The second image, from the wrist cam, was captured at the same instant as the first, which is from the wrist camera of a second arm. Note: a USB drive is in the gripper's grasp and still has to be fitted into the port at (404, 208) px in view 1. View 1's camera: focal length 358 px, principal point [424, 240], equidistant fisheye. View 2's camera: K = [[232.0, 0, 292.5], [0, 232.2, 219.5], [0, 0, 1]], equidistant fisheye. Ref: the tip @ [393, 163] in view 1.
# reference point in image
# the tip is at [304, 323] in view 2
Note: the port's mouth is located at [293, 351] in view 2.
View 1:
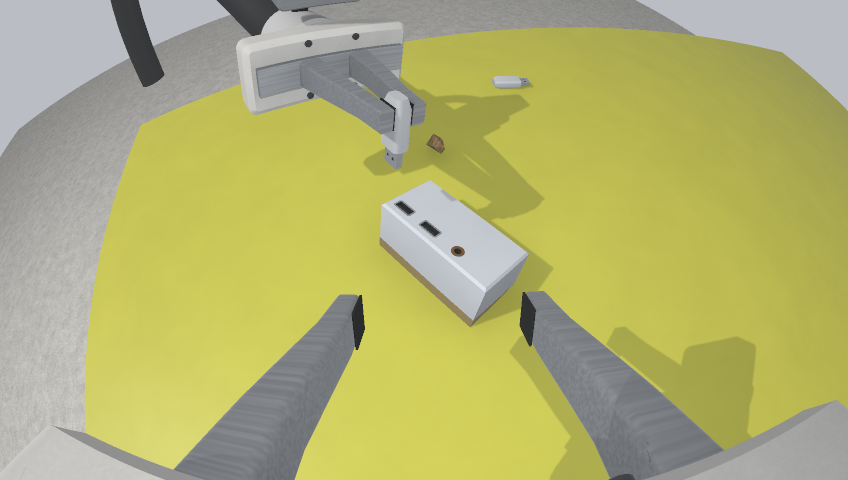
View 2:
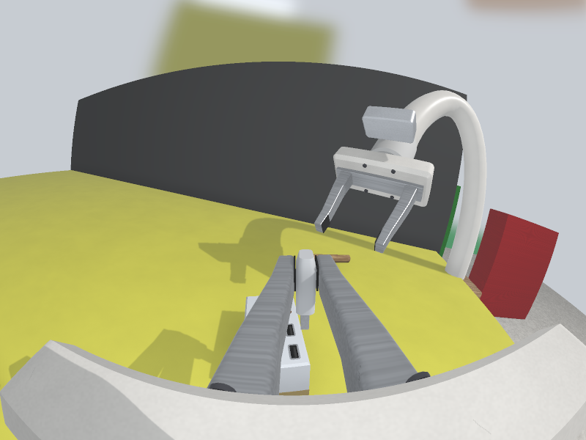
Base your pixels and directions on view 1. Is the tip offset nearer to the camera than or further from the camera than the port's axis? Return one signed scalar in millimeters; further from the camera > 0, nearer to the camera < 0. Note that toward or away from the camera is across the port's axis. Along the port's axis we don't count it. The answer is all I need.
2

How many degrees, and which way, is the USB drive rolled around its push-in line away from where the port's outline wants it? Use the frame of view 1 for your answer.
8° clockwise.

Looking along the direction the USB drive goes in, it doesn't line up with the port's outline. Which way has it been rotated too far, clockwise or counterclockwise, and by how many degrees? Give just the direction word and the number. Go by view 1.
clockwise 8

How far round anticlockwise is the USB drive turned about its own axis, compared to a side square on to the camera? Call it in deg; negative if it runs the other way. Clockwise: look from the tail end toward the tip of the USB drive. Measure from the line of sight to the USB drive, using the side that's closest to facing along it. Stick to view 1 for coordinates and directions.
34

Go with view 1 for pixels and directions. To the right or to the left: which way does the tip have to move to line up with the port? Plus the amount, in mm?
right, 9 mm

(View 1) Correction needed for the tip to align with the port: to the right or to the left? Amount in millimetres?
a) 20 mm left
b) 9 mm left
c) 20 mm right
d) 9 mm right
d
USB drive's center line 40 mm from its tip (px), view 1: [397, 100]
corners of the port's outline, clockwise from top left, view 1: [395, 204], [401, 201], [414, 211], [408, 215]
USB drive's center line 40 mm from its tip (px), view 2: [305, 259]
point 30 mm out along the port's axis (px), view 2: [293, 318]
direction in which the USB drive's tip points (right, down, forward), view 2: [0.00, 0.97, 0.25]
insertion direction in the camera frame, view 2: [0.02, 0.97, 0.26]
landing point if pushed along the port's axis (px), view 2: [303, 359]
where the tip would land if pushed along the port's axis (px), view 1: [390, 204]
